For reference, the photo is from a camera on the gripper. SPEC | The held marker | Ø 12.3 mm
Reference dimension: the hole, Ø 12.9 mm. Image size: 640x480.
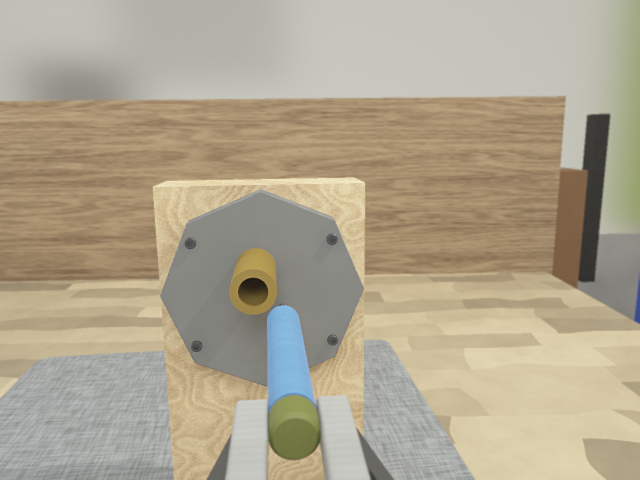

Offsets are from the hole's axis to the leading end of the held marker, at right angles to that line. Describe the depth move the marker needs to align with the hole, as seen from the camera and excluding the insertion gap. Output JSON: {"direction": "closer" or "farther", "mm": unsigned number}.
{"direction": "closer", "mm": 3.6}
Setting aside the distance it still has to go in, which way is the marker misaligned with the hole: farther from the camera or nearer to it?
Farther
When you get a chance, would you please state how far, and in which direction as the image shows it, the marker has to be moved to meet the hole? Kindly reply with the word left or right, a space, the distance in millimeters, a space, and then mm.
left 12.1 mm
